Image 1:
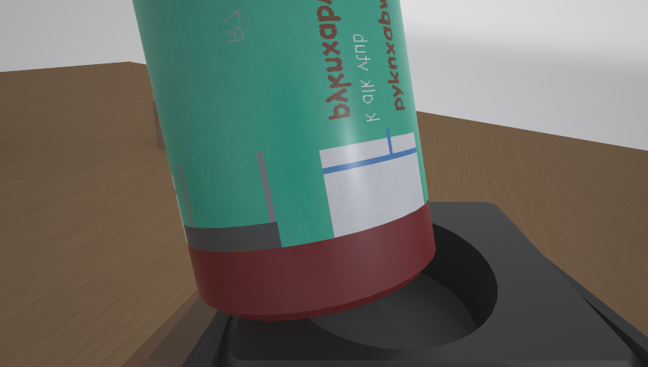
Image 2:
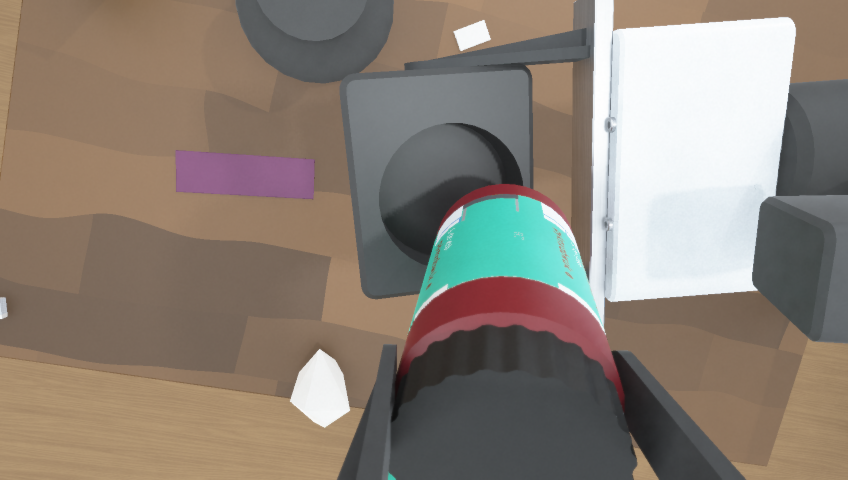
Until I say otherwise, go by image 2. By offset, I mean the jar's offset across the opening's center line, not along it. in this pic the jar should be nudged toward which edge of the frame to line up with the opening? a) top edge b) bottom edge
a

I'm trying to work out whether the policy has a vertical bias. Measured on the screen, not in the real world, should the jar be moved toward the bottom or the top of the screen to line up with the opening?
Top

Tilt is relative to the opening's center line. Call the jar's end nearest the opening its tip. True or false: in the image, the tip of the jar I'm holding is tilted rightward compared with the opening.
True

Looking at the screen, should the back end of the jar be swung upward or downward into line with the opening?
upward

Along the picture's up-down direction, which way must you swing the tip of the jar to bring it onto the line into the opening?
Downward

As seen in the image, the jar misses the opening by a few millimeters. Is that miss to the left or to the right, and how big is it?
To the right, 15.6 mm

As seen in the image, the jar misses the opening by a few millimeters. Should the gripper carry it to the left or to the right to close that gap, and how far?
To the left, 15.6 mm

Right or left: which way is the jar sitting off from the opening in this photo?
right
